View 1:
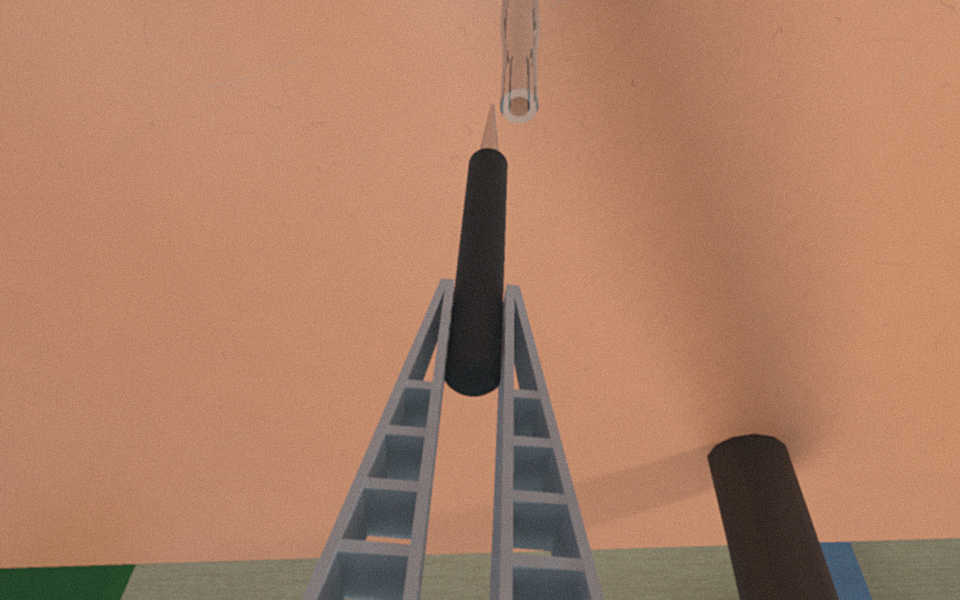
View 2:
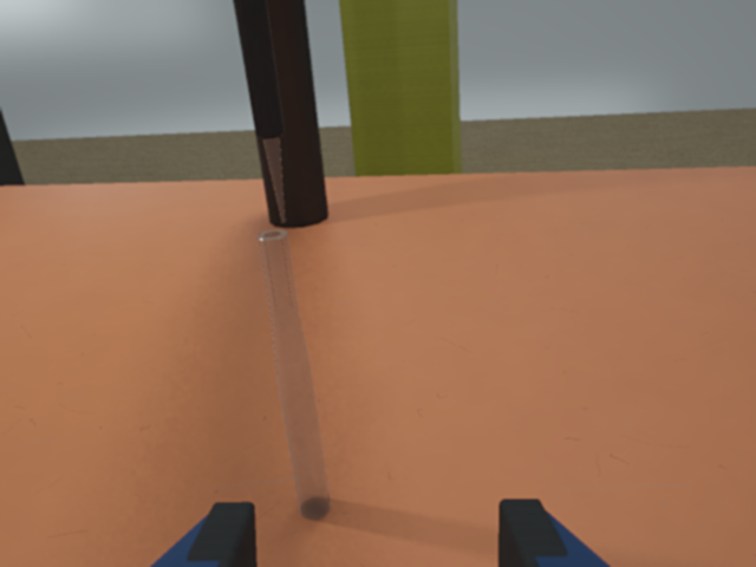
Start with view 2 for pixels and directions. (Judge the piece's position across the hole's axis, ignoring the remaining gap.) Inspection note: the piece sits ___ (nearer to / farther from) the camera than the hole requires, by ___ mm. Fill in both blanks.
Nearer to, 7.1 mm
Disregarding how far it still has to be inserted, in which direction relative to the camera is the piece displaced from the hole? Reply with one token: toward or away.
toward
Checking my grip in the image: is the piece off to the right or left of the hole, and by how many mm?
Right, 4.8 mm
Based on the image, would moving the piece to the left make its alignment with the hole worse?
No
